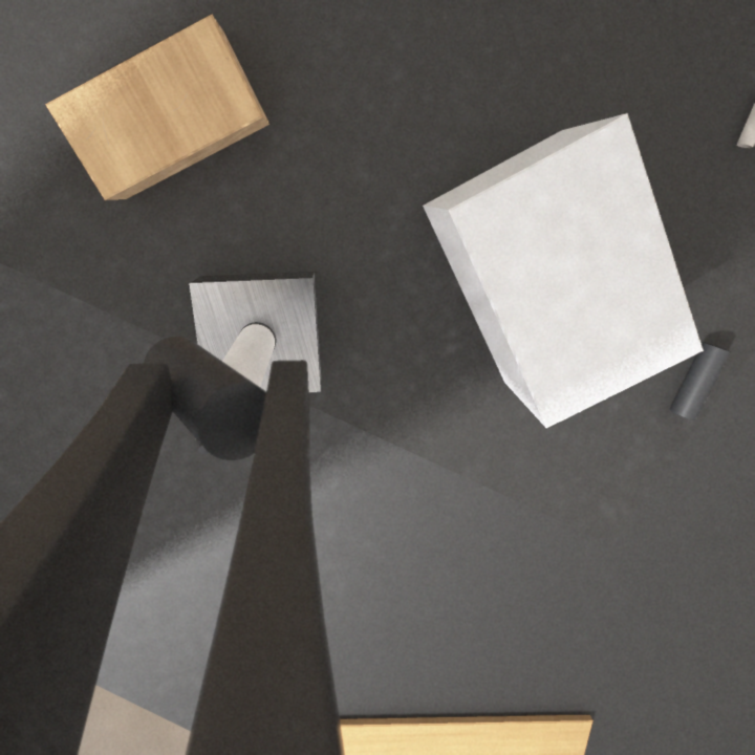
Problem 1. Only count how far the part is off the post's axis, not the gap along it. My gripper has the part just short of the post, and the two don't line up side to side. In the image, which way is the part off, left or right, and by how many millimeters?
Left, 1 mm
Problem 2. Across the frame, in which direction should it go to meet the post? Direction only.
right
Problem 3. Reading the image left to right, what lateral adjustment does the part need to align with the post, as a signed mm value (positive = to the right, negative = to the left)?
+1 mm
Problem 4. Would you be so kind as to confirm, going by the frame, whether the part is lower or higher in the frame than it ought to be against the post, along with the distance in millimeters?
Higher, 20 mm
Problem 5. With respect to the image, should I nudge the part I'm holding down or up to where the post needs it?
down
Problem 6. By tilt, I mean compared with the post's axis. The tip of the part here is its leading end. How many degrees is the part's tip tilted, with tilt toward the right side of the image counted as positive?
-29.2°
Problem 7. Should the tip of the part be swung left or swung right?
It should be swung right.
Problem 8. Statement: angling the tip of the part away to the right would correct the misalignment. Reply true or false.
true
